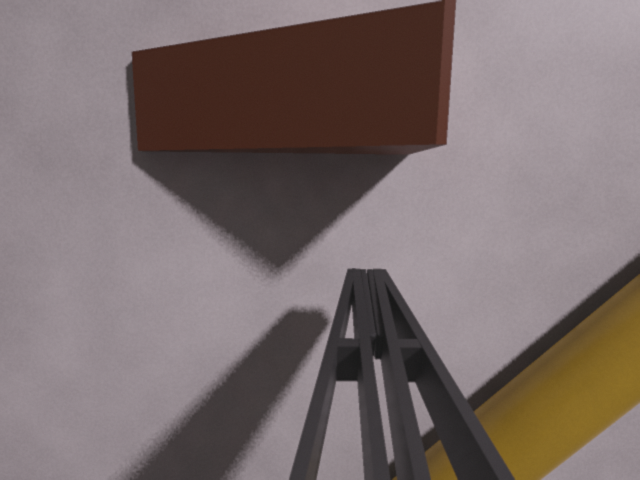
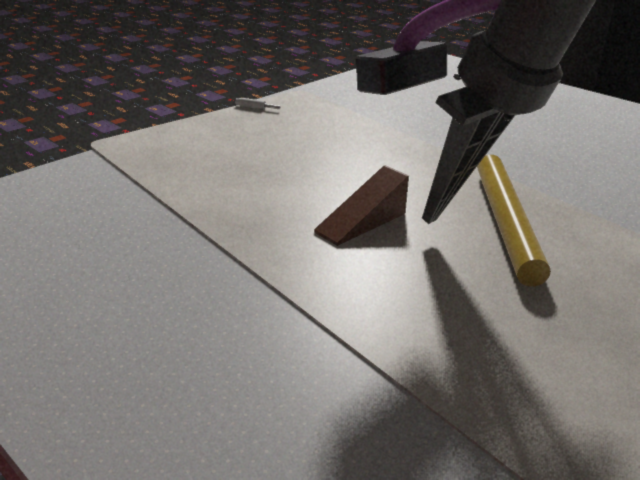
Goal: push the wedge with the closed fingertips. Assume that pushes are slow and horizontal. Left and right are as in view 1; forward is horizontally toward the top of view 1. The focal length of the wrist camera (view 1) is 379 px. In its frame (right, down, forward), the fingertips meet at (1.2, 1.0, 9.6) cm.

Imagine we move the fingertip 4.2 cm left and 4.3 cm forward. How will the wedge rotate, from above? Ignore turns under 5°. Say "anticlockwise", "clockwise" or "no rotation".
clockwise
